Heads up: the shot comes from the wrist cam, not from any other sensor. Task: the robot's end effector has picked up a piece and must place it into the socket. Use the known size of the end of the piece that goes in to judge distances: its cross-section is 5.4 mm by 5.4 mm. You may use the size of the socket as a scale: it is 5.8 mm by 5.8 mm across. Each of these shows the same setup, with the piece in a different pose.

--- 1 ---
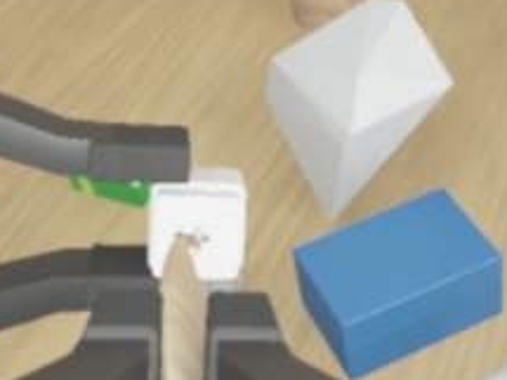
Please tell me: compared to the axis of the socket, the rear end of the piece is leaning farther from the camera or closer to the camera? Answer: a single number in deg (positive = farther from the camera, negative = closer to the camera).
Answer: 0

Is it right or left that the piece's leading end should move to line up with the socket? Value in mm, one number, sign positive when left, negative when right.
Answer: -3

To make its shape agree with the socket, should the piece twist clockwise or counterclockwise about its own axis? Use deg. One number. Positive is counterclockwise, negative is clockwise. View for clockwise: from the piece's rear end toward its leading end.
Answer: -29

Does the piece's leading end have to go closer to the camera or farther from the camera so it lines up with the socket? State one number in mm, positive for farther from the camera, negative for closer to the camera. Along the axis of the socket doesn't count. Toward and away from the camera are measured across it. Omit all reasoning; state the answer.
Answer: 7

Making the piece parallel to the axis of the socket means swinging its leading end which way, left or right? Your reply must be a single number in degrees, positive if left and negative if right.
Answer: 0
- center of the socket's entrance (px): [197, 237]

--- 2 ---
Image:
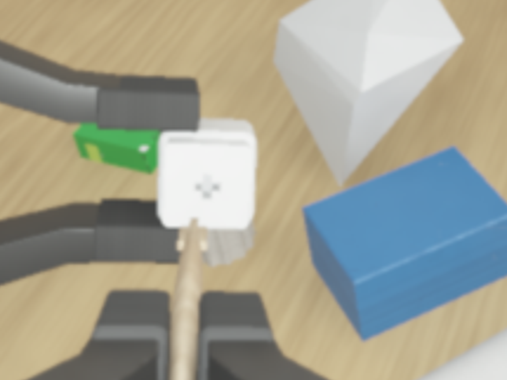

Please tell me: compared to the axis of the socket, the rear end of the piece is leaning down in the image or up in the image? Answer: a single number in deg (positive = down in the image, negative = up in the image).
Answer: 2

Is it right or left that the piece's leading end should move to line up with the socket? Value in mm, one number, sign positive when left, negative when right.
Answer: -3

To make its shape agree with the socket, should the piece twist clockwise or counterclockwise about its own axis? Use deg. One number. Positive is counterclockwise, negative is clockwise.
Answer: 0

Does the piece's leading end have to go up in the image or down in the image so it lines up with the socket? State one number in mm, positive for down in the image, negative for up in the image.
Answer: -3

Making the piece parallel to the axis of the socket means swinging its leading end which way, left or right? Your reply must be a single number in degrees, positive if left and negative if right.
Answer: 1
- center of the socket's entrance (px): [207, 186]

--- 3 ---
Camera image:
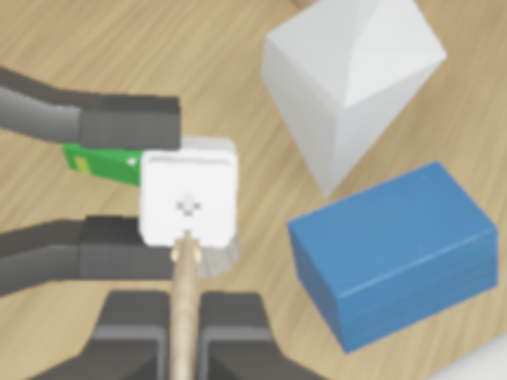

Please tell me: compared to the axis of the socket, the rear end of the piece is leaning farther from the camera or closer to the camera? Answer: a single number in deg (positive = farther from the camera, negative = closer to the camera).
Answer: 0

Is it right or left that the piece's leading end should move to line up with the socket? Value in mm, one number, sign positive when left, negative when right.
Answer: 0

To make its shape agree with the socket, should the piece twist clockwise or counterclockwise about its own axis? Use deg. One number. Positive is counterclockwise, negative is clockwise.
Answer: 0

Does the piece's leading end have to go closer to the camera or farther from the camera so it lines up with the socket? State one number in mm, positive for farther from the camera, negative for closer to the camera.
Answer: 0

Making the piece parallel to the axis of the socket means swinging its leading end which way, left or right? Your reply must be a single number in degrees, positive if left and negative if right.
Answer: 0
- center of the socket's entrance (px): [188, 205]

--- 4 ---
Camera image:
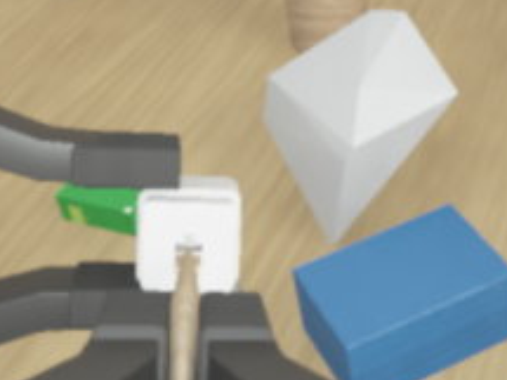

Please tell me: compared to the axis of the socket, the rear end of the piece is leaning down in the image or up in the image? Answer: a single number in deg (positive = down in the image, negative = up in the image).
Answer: 0

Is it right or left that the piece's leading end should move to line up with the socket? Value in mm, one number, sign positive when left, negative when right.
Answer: 0

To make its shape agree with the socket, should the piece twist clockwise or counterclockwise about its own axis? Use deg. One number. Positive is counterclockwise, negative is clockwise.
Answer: 0

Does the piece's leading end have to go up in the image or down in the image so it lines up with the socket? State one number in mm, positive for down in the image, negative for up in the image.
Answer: 0

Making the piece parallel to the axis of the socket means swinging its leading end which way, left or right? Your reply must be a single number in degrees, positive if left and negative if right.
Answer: 0
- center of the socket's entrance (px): [188, 247]

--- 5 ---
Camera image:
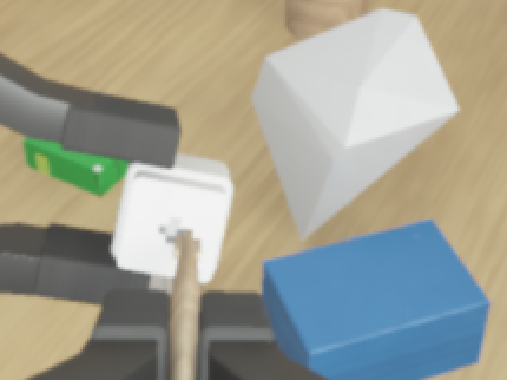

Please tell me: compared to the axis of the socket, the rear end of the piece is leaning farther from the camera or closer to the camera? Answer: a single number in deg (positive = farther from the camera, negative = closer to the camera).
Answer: 1

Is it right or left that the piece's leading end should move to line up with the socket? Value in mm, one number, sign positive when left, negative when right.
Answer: 3

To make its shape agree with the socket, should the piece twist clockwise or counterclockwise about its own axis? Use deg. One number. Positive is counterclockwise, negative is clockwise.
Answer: -5

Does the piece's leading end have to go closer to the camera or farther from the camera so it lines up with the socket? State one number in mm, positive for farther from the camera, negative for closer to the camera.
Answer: -2

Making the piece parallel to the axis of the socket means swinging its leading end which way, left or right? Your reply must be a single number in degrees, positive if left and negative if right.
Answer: 2
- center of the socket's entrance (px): [172, 230]

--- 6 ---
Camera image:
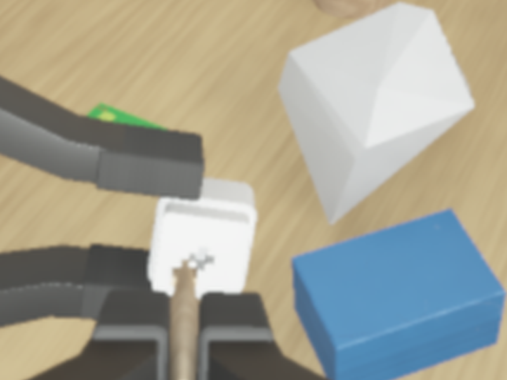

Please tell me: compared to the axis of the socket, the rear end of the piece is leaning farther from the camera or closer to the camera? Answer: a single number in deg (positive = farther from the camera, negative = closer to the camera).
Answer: -10

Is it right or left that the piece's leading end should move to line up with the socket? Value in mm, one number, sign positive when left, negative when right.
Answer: -4

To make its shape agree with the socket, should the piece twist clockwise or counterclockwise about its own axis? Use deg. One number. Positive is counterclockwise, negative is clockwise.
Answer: -5

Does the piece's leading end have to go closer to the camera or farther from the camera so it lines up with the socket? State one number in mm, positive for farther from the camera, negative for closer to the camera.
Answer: 4

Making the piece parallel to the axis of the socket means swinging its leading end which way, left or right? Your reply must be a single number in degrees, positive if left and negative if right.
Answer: -1
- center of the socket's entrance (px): [201, 258]

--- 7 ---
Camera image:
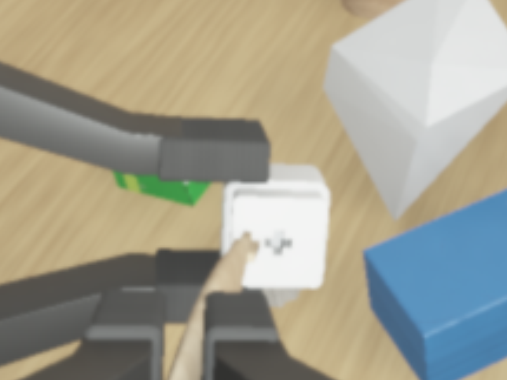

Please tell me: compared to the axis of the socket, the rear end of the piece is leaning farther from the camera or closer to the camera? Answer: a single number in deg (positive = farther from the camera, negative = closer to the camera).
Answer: -3

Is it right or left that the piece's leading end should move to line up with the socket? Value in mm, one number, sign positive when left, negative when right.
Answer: -6

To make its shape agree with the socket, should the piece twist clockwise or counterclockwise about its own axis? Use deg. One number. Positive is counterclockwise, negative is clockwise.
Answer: 0

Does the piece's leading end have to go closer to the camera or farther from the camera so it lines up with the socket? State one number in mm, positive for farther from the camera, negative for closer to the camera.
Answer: 2

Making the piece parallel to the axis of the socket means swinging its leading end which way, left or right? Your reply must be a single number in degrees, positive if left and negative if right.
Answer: 10
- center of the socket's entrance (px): [278, 243]

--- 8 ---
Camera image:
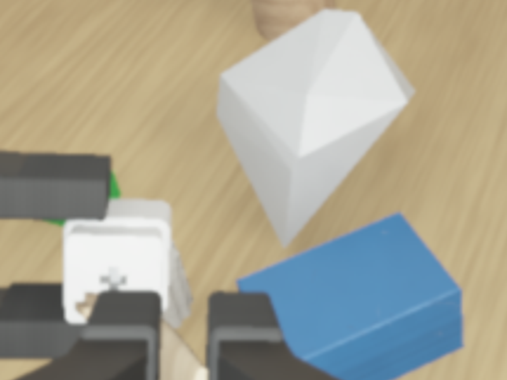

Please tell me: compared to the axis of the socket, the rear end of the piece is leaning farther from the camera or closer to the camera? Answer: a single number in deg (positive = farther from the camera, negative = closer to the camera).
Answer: -16

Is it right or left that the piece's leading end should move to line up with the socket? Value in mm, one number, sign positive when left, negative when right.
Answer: -4

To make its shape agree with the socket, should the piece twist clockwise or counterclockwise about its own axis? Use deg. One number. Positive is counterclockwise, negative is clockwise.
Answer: 0

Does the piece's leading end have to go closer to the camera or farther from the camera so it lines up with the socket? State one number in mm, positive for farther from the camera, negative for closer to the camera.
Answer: -3

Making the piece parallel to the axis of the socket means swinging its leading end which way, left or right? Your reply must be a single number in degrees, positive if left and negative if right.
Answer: -13
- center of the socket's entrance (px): [113, 279]
